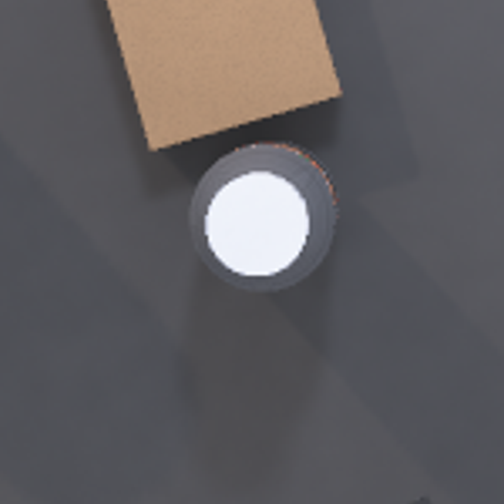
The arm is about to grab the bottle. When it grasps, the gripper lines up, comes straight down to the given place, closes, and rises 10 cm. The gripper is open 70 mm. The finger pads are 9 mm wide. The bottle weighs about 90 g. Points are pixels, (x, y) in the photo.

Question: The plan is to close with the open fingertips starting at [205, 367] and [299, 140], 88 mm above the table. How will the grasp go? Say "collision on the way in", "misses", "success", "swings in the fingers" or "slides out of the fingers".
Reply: success
